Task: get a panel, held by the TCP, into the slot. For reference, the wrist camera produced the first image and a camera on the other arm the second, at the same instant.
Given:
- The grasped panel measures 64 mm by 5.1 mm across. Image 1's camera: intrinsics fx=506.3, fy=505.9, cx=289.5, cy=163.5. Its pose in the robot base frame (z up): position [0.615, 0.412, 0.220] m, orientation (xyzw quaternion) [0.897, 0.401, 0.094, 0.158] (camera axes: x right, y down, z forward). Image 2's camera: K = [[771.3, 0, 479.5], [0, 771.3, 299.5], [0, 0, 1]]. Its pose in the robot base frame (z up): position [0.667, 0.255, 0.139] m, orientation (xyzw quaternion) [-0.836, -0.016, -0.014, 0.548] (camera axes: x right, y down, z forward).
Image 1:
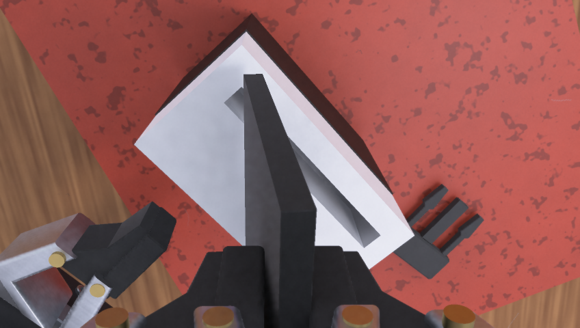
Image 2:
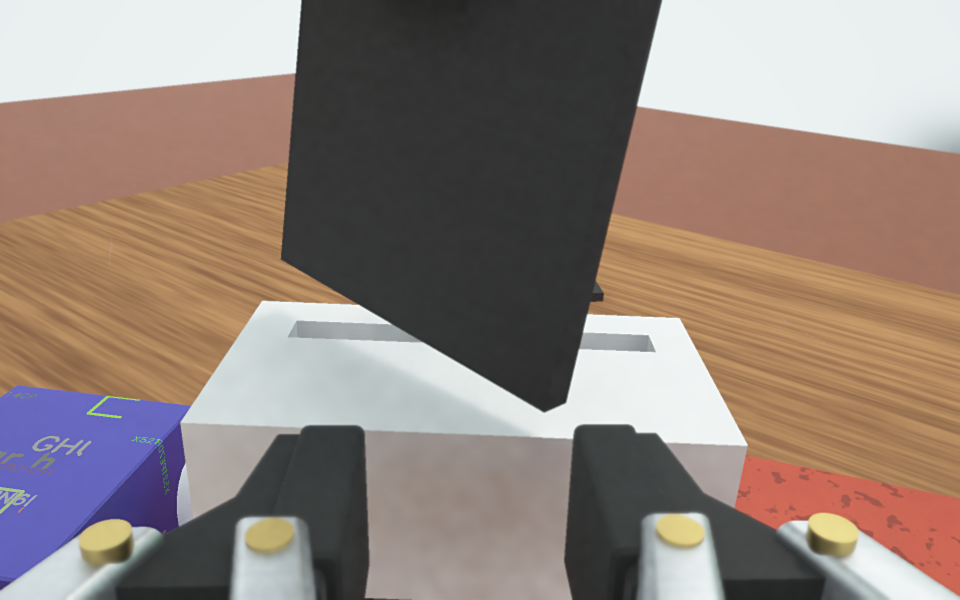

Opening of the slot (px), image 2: (472, 336)
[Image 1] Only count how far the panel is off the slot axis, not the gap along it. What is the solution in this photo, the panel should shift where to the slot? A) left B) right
B
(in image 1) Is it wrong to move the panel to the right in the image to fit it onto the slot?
No
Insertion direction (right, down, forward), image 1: [-0.04, -0.36, 0.93]
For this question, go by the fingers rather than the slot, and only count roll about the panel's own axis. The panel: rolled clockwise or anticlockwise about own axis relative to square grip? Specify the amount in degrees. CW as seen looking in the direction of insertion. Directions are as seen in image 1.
0°
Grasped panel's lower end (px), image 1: (253, 181)
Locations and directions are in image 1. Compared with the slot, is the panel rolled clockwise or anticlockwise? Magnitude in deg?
Clockwise, 43°
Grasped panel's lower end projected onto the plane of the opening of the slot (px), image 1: (254, 171)
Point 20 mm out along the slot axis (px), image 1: (312, 200)
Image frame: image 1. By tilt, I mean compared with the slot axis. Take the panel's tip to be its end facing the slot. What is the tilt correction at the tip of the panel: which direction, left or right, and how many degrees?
Right, 6°
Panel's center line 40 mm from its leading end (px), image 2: (440, 74)
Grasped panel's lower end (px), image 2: (404, 322)
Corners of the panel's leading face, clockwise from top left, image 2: (280, 260), (303, 256), (566, 404), (544, 414)
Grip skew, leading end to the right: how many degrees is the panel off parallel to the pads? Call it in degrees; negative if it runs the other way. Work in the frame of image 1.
-7
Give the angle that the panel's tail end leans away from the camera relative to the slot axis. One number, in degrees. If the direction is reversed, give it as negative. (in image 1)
4
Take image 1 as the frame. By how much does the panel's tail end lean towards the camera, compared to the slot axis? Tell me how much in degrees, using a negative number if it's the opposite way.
-4
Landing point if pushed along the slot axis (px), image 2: (404, 363)
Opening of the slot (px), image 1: (306, 172)
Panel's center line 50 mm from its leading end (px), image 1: (275, 291)
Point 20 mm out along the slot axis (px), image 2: (476, 232)
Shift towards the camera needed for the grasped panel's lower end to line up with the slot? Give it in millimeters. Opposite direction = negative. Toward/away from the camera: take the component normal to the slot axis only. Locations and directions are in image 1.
-1.7
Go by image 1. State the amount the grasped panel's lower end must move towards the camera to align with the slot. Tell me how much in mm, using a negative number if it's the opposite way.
-1.7
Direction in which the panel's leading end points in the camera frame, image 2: [-0.17, 0.92, 0.36]
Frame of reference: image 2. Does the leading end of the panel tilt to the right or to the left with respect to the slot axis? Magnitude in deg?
Left, 7°
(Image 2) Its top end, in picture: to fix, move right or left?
left
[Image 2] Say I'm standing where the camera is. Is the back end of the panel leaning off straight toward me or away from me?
Away
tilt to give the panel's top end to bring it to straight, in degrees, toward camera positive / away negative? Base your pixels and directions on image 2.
+2°
